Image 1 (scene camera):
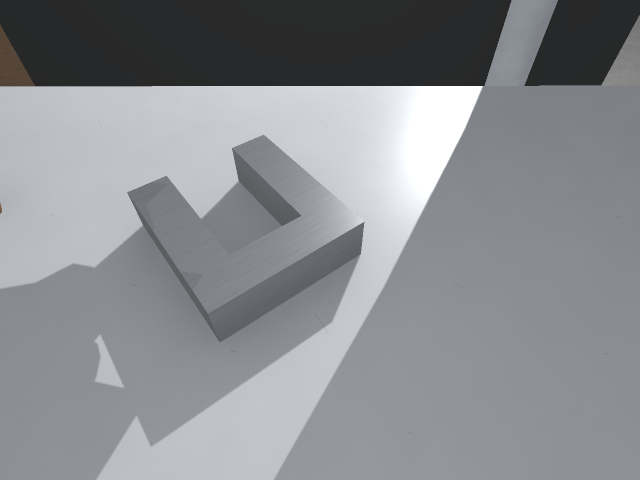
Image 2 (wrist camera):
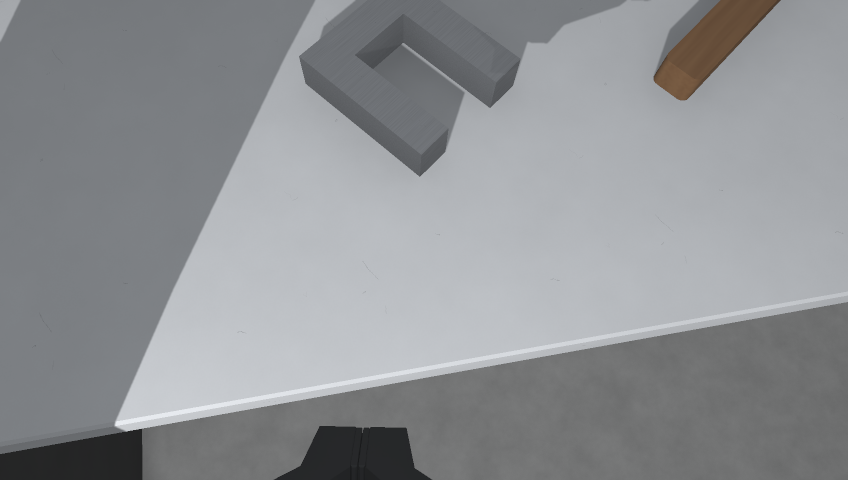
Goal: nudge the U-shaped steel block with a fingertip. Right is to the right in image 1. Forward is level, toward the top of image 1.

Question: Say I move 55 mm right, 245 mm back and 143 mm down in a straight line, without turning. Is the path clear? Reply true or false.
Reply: true
